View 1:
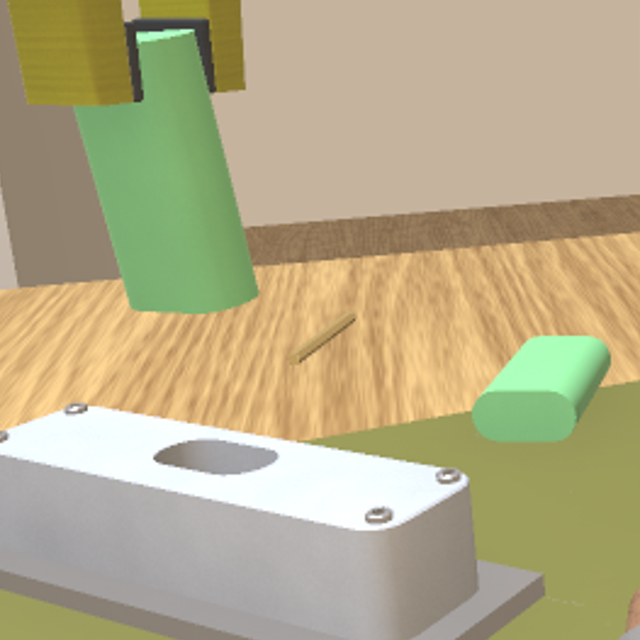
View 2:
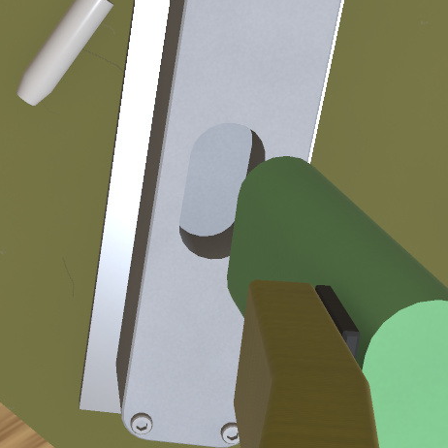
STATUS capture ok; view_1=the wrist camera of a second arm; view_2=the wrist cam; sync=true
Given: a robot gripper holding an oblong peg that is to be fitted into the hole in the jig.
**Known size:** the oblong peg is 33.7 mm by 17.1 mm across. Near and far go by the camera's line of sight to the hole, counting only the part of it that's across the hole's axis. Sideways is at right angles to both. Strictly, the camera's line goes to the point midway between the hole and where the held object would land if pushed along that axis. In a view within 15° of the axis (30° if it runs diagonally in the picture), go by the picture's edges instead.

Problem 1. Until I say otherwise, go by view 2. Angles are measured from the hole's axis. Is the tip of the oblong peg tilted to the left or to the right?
The tip is tilted to the left.
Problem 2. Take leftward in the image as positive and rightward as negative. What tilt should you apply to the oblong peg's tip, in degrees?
-4°
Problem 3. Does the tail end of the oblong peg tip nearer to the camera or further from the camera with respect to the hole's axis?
Further
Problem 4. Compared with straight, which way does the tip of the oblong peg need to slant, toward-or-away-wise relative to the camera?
Away from the camera
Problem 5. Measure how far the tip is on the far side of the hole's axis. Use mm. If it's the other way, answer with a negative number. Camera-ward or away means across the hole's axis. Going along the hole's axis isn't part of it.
-1.4
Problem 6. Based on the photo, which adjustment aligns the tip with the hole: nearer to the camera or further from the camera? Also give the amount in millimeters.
Further, 1.4 mm
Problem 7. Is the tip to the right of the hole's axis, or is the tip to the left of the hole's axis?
Right
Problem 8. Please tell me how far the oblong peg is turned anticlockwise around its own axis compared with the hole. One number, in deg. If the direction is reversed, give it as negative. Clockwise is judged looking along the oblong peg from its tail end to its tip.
+3
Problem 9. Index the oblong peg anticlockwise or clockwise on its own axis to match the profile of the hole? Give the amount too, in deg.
Clockwise, 3°
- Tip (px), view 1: x=194, y=299
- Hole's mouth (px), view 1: x=215, y=456
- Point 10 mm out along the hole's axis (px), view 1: x=210, y=417
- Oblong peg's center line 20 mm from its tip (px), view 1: x=172, y=217
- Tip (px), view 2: x=274, y=237
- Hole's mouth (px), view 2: x=221, y=192
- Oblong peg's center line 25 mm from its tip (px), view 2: x=320, y=293
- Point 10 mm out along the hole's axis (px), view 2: x=228, y=205
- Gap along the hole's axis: 41.0 mm
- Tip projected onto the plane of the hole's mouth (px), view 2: x=238, y=177
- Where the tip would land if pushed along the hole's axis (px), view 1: x=218, y=463
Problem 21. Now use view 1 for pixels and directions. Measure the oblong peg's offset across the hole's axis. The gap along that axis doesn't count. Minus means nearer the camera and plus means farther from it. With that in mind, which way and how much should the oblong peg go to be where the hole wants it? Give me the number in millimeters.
+5.3 mm
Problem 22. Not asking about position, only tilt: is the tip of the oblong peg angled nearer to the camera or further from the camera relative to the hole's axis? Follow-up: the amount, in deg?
Further, 3°
